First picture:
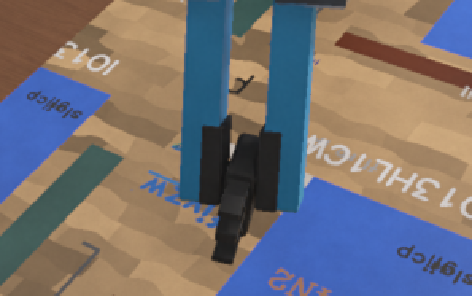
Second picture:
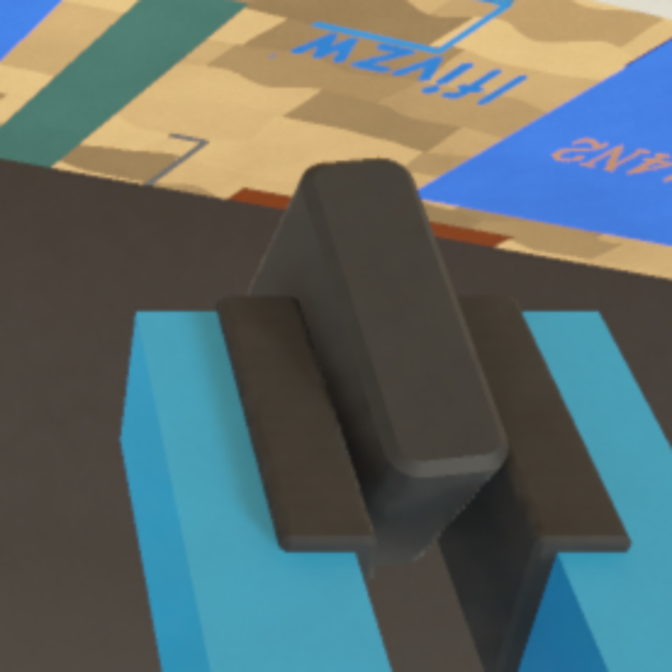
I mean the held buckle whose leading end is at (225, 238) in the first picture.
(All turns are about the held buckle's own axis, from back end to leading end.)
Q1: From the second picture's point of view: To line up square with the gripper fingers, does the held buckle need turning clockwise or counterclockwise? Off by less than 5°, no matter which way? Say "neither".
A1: Clockwise
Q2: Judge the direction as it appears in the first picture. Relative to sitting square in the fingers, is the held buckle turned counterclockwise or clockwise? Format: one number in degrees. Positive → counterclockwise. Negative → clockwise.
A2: -7
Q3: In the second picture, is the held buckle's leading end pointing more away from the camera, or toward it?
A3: Away
